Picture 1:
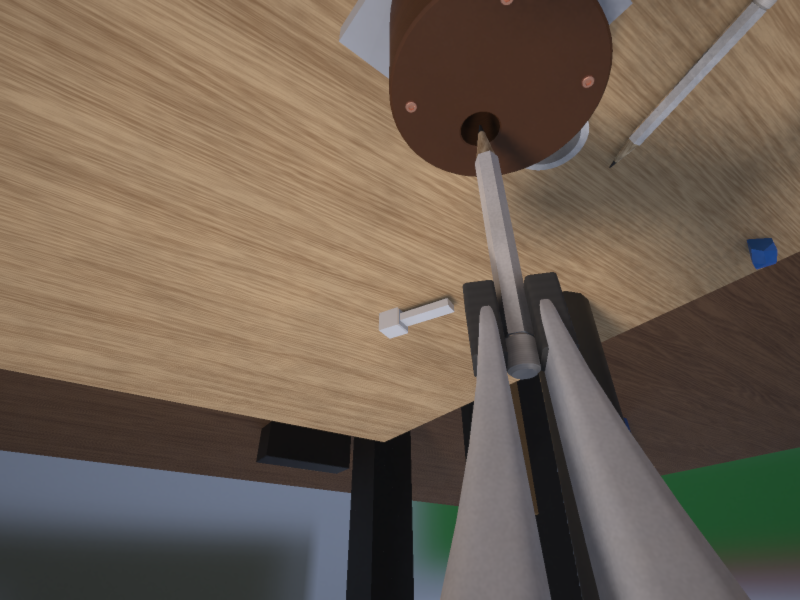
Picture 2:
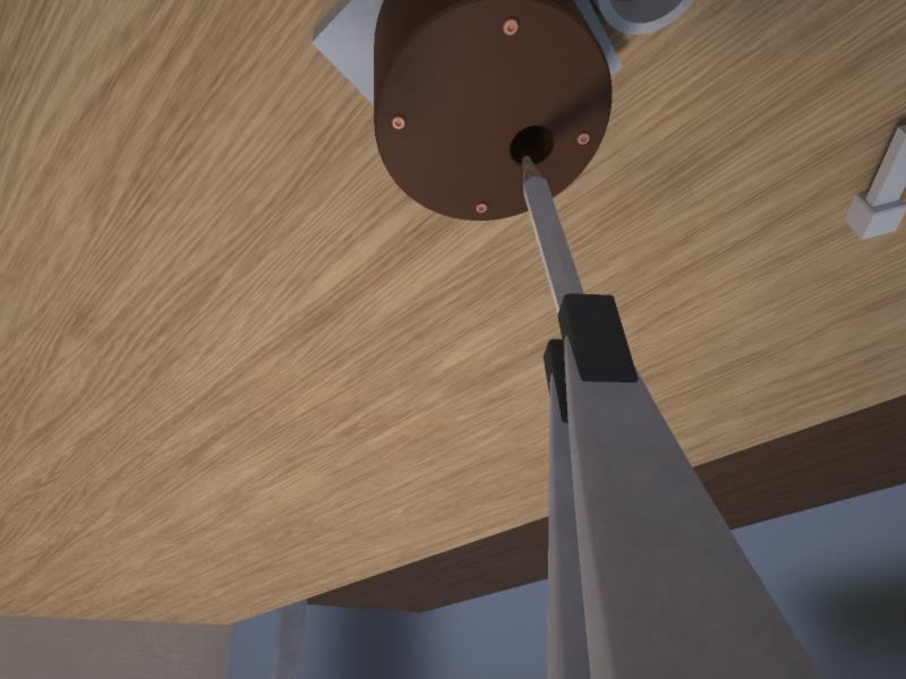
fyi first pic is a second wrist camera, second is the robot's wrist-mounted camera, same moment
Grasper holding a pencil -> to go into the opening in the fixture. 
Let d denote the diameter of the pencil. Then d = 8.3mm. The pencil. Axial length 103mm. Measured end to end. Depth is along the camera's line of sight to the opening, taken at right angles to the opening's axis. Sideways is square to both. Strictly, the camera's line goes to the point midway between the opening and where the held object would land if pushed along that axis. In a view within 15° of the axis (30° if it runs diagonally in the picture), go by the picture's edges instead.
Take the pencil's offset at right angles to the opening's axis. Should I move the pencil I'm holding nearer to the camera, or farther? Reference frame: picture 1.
I should move it farther.

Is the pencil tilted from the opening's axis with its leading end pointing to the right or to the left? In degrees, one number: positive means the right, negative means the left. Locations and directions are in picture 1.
0
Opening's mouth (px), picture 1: (480, 130)
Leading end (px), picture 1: (480, 125)
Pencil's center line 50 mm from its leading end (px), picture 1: (497, 221)
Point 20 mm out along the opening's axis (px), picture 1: (486, 164)
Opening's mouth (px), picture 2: (532, 147)
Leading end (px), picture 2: (523, 150)
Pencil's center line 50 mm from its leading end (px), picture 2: (555, 252)
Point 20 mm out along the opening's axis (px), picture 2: (544, 182)
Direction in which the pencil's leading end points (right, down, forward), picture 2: [-0.09, -0.80, 0.60]
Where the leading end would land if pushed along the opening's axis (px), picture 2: (522, 147)
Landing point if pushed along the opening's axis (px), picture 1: (479, 122)

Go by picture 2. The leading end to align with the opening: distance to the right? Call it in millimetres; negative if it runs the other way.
3.1

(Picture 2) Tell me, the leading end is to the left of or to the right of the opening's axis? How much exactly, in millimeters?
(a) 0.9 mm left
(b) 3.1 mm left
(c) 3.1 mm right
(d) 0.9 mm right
b
